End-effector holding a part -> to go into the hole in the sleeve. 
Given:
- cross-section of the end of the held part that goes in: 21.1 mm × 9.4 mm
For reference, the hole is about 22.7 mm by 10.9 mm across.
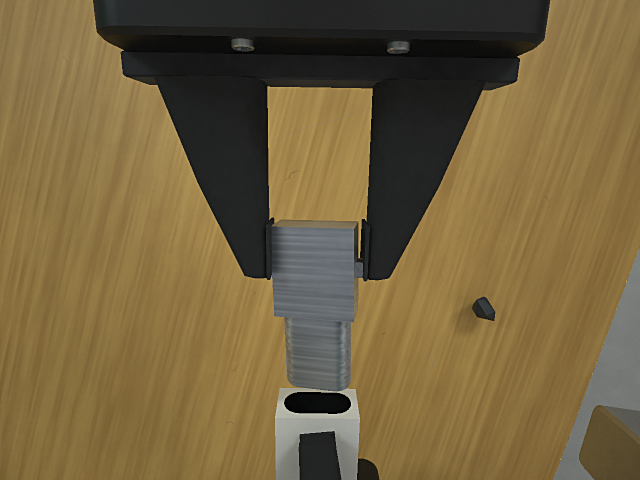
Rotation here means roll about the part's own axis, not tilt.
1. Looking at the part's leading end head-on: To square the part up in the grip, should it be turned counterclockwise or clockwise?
clockwise

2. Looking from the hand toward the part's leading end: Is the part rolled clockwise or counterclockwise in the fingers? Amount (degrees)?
clockwise, 12°

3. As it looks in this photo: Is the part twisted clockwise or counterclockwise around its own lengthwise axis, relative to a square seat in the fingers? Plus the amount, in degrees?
clockwise, 12°

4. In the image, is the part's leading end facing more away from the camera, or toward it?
away
